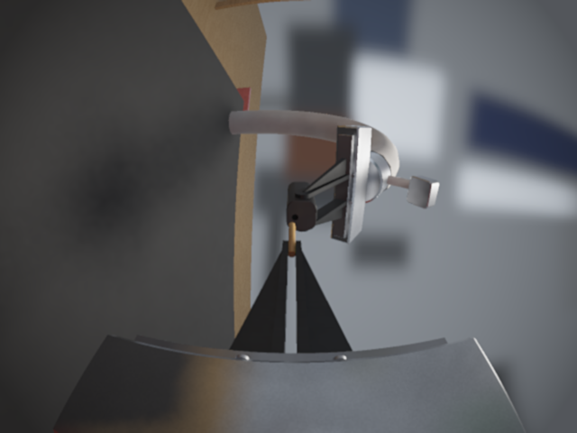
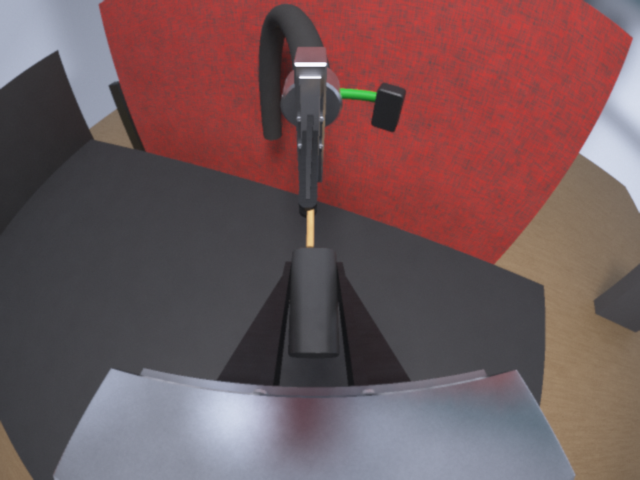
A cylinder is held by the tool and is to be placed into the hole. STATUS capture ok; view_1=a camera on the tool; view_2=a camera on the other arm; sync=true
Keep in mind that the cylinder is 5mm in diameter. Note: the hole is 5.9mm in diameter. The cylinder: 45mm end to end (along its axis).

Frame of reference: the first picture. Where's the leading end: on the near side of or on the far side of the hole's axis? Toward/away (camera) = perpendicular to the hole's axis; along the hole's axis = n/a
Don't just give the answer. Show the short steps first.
The first picture: leading end at [291, 225], hole at [295, 217]
The second picture: leading end at [310, 247], hole at [312, 261]
Let g be the gap along the axis, d the offset away from the first picture's camera, and s the offset to the right in the first picture
s ≈ -2.7 mm
In the first picture it looks 6.1 mm out along the axis: 0.39 g + 0.92 d + 0.02 s = 6.1
In the second picture it looks 9.4 mm out along the axis: 0.89 g + 0.46 s = 9.4
Solving: g = 12.0 mm, d = 1.6 mm
So: far side
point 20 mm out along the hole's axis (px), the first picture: [295, 227]
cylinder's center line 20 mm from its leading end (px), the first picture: [291, 236]
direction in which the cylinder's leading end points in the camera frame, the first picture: [0.01, -0.40, 0.92]
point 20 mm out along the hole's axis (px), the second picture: [312, 235]
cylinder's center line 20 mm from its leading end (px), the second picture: [310, 223]
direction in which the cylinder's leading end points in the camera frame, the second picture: [0.01, 0.86, -0.51]
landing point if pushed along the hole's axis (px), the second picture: [309, 262]
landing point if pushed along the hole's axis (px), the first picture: [291, 219]
